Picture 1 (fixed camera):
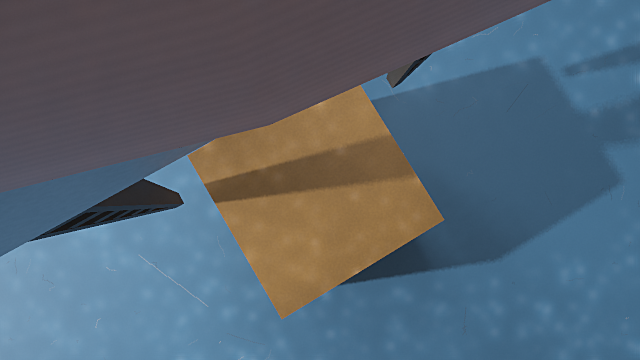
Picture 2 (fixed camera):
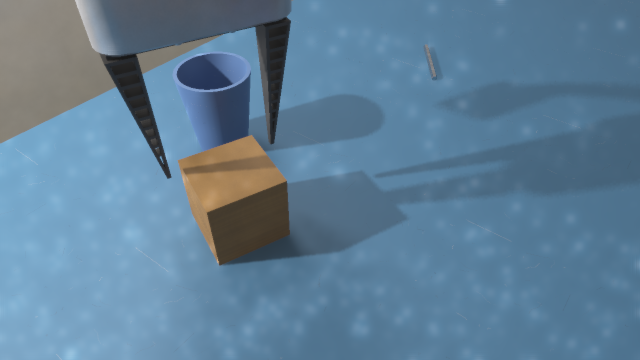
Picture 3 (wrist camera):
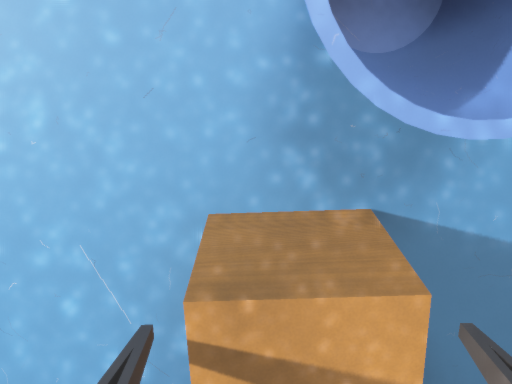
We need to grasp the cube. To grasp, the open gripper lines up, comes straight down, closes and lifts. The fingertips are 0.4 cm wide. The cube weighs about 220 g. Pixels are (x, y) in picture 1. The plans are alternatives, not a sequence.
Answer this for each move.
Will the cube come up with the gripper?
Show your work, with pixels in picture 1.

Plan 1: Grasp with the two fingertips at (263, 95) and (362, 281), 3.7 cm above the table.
Way in: clear.
The fingers overlap it by 2.6 cm from their tips.
Width at the pads: 6.2 cm
Once gripped, the pads press on it head-on.
Weight: about 220 g
Center of mass: (315, 194), 0.2 cm horizontally from the middle of where it's gripped
The pads can hold that.
Answer: Yes

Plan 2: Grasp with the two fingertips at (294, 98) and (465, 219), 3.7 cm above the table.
Way in: clear.
The fingers overlap it by 2.6 cm from their tips.
They meet a corner or a slope.
That's too steep for friction to hold.
Answer: No
